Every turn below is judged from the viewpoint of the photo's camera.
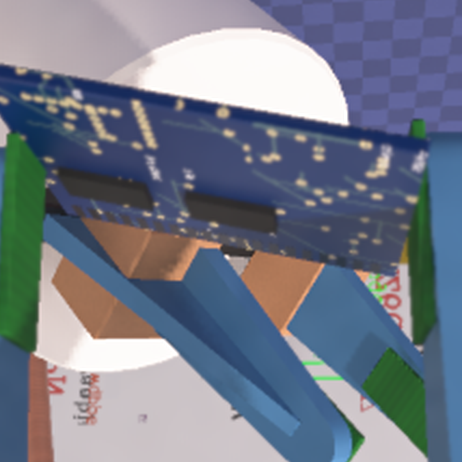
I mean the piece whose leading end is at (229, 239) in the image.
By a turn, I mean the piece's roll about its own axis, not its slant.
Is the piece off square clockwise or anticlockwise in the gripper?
clockwise
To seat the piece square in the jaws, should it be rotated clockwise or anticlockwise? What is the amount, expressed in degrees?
anticlockwise, 13°
